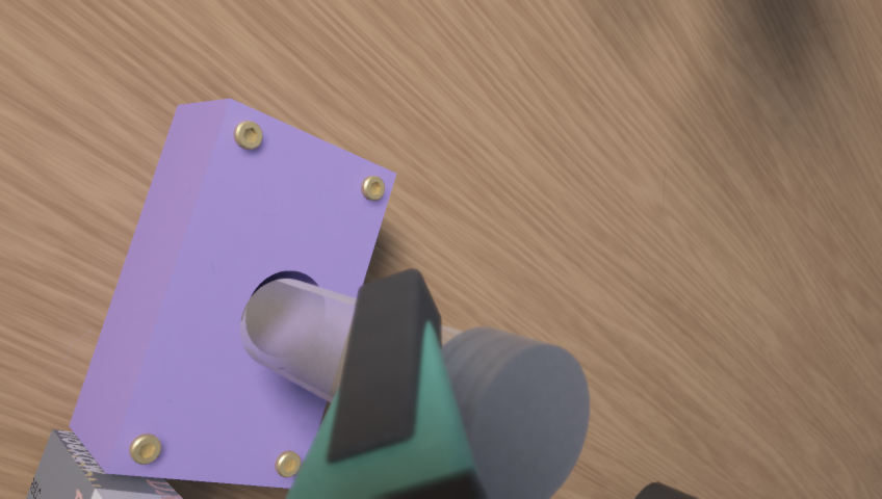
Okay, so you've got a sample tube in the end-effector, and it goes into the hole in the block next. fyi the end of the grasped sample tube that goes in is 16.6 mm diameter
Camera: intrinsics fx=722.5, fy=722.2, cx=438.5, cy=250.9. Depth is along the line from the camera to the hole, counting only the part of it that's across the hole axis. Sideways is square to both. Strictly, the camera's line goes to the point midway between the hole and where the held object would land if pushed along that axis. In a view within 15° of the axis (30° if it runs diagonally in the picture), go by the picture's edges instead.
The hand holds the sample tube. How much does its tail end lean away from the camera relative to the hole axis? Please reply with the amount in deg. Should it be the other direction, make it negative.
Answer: 0
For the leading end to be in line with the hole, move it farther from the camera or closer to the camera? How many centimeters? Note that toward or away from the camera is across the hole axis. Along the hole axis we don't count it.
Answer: 1.2 cm farther
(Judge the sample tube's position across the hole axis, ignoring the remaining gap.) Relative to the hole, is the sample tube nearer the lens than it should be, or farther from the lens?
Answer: Nearer
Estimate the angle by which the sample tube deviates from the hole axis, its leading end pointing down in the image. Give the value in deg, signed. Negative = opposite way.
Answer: 0
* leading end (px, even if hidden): (280,322)
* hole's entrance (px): (286,314)
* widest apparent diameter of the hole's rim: 89 px
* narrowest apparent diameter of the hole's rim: 77 px
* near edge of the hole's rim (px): (249,299)
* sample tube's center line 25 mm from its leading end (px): (353,353)
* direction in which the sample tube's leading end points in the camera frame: [-0.63, -0.12, 0.77]
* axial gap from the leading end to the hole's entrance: 2.0 cm
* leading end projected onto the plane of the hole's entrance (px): (236,304)
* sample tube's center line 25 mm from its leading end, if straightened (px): (354,352)
